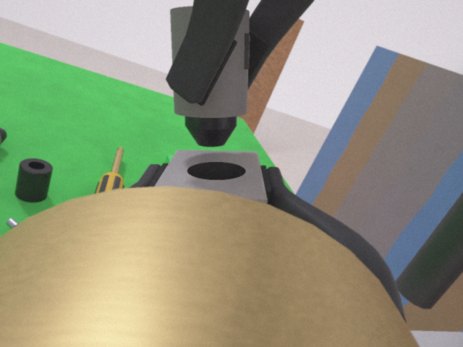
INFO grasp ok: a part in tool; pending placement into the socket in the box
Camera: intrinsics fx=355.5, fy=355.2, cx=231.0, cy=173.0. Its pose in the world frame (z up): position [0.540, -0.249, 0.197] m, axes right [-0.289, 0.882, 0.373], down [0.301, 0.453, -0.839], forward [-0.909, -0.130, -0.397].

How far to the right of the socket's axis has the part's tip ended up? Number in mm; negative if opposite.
-2.0
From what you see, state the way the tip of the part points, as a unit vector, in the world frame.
[0.01, 0.38, -0.92]
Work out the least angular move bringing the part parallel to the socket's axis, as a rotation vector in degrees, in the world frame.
[-1, 0, 0]
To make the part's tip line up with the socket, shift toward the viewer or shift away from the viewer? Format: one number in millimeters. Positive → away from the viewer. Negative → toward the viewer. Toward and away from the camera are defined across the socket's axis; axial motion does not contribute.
-18.5
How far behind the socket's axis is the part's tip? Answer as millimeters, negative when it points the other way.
18.5
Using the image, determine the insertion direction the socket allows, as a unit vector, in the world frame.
[0.00, 0.37, -0.93]
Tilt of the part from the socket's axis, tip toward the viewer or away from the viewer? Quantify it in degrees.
0.6° toward
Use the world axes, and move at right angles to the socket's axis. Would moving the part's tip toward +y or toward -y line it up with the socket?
+y
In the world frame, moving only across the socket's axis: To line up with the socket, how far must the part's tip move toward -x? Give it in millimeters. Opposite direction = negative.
-16.8
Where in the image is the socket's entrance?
(216, 170)
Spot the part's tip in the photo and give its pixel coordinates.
(211, 143)
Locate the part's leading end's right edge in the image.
(225, 143)
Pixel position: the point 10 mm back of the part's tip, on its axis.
(210, 118)
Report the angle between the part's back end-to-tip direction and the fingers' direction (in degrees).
31.7
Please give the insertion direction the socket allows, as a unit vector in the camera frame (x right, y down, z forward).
[-0.02, 0.95, 0.32]
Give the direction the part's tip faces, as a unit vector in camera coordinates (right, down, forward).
[-0.01, 0.95, 0.31]
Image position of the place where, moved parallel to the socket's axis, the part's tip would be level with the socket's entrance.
(211, 155)
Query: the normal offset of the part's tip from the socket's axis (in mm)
18.7
